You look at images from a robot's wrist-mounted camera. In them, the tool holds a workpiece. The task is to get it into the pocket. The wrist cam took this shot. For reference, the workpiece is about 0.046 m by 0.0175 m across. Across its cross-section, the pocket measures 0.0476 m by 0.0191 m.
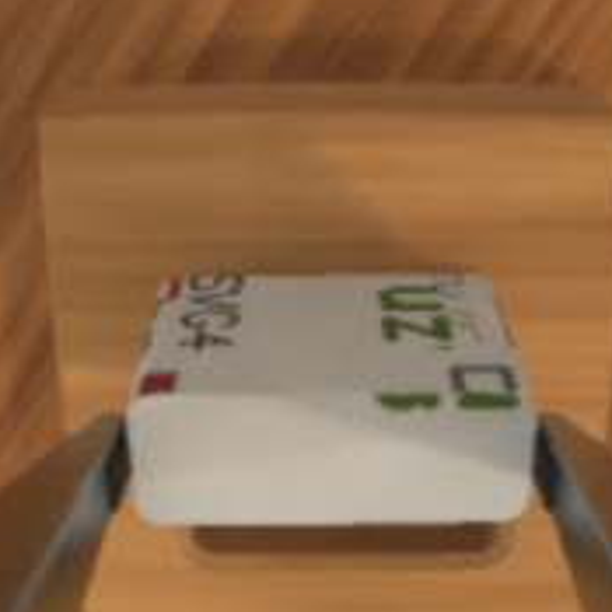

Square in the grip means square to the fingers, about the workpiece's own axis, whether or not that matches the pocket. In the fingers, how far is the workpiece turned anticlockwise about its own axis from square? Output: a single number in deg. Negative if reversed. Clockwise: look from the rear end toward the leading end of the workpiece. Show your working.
Across its leading end, its midline runs from (160, 335) to (491, 332)
Square in the fingers, that would run from (160, 335) to (491, 332)
So it's rolled about 0°
So: 0
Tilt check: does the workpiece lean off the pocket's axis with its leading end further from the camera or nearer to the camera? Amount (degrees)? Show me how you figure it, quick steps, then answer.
If it were straight, the workpiece would be seen about 21° from end-on
It's seen about 25° from end-on
Its rear end leans 25 - 21 = 4° further from the camera, so its leading end points nearer to the camera
So: 4° nearer
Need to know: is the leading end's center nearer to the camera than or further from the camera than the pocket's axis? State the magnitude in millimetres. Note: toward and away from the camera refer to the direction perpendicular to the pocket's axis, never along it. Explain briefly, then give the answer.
Leading end at (326, 333), pocket at (346, 506)
Gap along the axis ≈ 1.2 mm
Pushed straight in, it lands at (326, 330)
Its miss has a component of 176.9 px nearer to the camera
Scale that way ≈ 6.3 px/mm
Offset = 176.9 / 6.3 = 28.1 mm
So: 28.1 mm nearer
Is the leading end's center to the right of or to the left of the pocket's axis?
left
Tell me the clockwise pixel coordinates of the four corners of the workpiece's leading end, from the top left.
(156, 277), (495, 274), (487, 387), (164, 391)
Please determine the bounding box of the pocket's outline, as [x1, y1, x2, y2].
[184, 448, 509, 561]
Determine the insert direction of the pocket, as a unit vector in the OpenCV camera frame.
[-0.01, -0.42, 0.91]
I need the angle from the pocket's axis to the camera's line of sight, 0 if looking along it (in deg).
29
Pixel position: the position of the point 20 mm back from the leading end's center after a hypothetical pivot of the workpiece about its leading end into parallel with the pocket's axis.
(327, 390)
